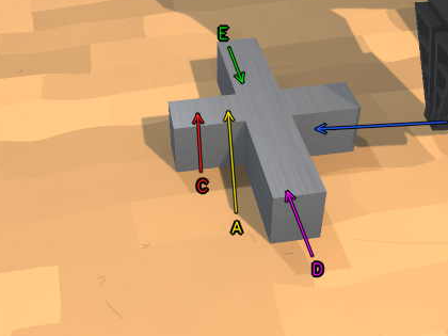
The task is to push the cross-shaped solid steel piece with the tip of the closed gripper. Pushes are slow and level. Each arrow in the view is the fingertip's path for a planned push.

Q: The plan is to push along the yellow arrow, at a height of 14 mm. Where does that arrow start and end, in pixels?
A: From [236, 212] to [228, 112]

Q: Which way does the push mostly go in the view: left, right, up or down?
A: up

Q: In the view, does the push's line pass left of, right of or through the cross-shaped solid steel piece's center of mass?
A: Left of it

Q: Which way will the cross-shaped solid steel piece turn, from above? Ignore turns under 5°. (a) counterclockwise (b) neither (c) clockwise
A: c
